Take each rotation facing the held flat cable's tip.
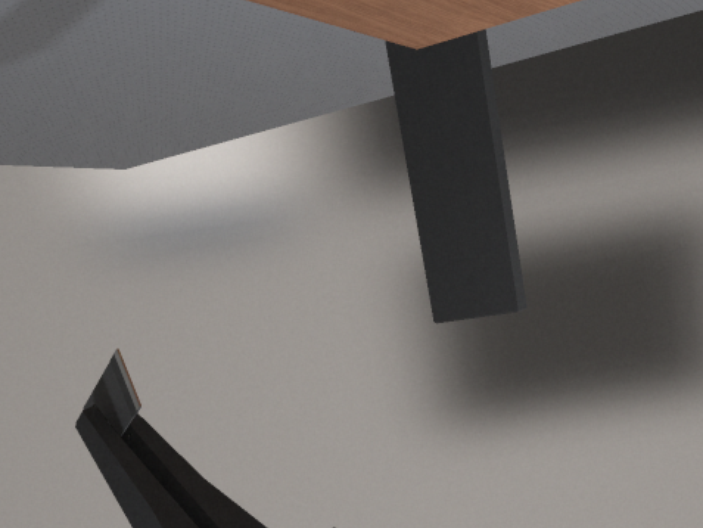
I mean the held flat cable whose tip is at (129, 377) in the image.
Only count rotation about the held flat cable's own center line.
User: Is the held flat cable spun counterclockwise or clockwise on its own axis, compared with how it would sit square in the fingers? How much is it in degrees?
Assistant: 17° clockwise
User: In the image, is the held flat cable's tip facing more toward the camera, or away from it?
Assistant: Toward
